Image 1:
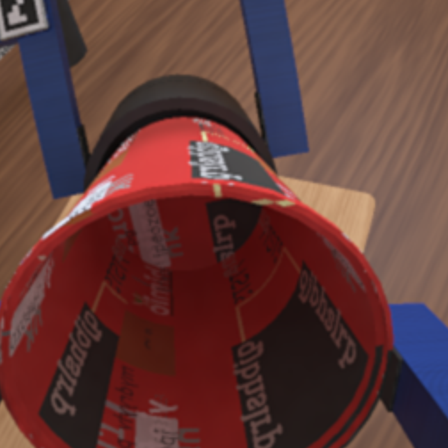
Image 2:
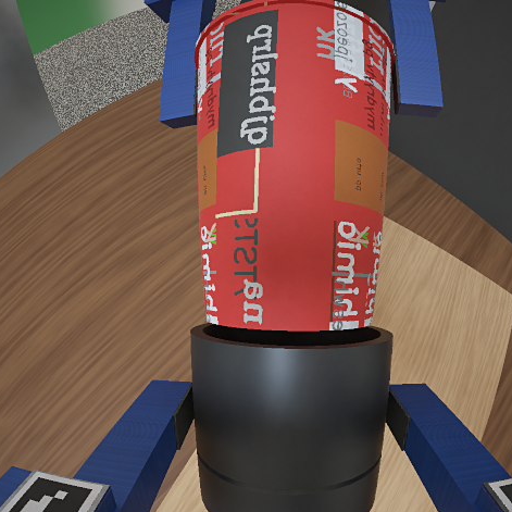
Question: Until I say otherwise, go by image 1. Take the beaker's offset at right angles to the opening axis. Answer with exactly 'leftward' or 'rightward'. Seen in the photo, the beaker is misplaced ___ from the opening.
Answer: rightward

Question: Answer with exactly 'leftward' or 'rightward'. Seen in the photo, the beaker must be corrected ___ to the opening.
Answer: leftward

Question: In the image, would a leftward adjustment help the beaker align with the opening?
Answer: Yes
